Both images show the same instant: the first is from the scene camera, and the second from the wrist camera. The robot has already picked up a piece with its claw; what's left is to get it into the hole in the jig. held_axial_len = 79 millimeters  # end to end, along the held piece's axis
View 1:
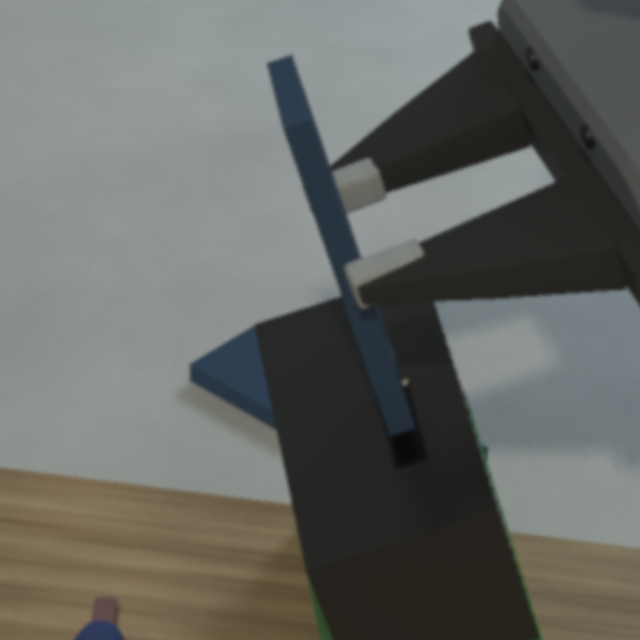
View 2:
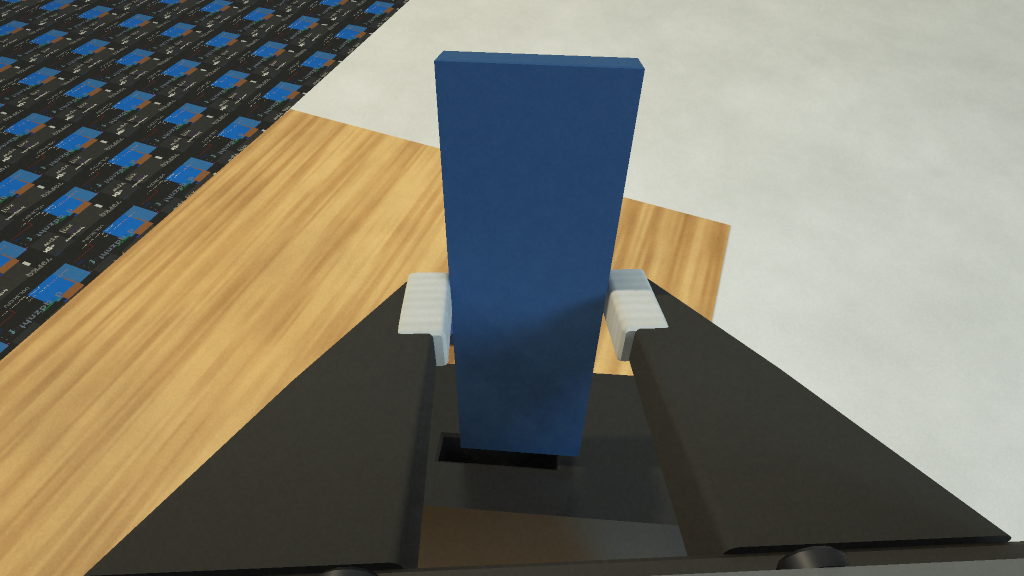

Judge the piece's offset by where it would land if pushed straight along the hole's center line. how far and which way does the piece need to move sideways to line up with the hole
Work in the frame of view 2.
4.8 mm left
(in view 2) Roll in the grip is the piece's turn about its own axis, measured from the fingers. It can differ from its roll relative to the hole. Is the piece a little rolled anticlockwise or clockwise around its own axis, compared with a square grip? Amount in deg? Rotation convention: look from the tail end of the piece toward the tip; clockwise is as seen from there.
7 degrees clockwise
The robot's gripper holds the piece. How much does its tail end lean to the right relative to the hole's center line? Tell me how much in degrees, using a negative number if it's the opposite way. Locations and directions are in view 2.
0
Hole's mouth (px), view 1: (401, 423)
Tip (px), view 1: (393, 396)
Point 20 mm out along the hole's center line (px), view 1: (376, 352)
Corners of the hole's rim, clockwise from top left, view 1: (376, 391), (405, 382), (426, 457), (396, 467)
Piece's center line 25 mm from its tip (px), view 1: (361, 305)
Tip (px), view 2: (520, 442)
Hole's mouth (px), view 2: (498, 450)
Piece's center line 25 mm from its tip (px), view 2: (524, 362)
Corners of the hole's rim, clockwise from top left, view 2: (443, 434), (557, 442), (557, 467), (437, 458)
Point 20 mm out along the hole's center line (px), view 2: (498, 392)
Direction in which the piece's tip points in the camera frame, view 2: [-0.02, 0.80, 0.59]
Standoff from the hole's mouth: 4.0 mm
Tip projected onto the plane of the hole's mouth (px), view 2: (519, 452)
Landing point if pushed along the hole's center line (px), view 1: (398, 410)
